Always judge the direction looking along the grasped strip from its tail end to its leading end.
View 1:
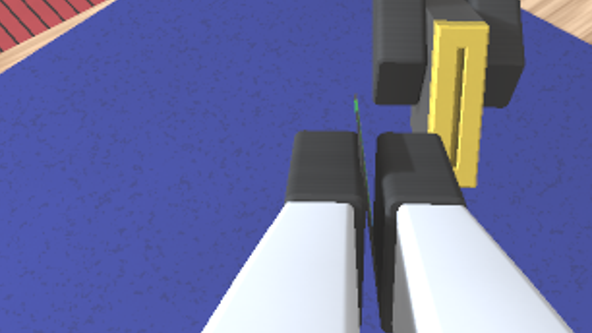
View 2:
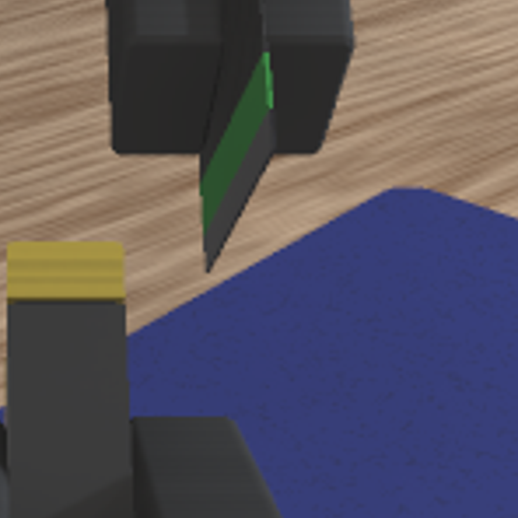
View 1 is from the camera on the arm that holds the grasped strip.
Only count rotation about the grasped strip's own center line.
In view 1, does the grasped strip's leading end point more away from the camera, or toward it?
away

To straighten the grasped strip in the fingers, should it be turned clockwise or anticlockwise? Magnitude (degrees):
8.7 degrees clockwise
